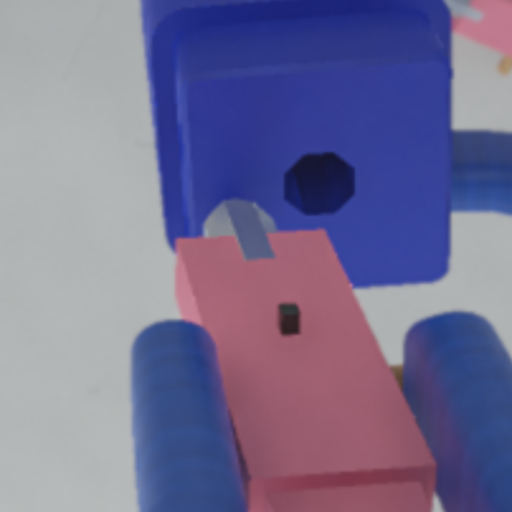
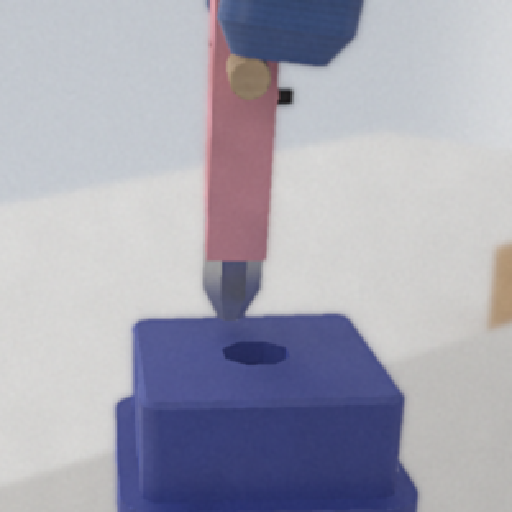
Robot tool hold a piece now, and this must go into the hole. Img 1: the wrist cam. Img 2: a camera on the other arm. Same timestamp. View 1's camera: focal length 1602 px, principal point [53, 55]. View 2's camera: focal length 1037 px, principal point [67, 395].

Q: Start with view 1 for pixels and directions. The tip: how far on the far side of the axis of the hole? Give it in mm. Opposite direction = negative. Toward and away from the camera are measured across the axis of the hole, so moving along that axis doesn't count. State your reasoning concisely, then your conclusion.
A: View 1: tip at [230, 212], hole at [319, 184]
View 2: tip at [229, 315], hole at [255, 352]
Let g be the gap along the axis, d the offset away from view 1's camera, and s the offset to the right in view 1
s ≈ -6.1 mm
In view 1 it looks 0.3 mm out along the axis: 0.52 g + 0.85 d + 0.05 s = 0.3
In view 2 it looks 2.8 mm out along the axis: 0.93 g - 0.12 d - 0.34 s = 2.8
Solving: g = 0.8 mm, d = 0.2 mm
Answer: +0.2
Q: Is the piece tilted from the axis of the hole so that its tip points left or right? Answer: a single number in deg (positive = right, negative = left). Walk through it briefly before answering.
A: Tip at [230, 212]
20 mm back along its center line: [300, 397]
If it were straight, that would be at [265, 402]
The difference has a component of 35.1 px right
At about 18.46 px/mm, that's 35.1 / 18.46 = 1.9 mm
Its tail end leans asin(1.9 / 20) = 5° that way, so its tip points left
Answer: -5
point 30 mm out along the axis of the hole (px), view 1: [409, 491]
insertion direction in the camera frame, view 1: [0.00, -0.43, 0.90]
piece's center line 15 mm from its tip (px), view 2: [239, 121]
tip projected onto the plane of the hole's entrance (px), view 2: [229, 325]
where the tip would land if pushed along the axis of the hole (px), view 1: [228, 206]
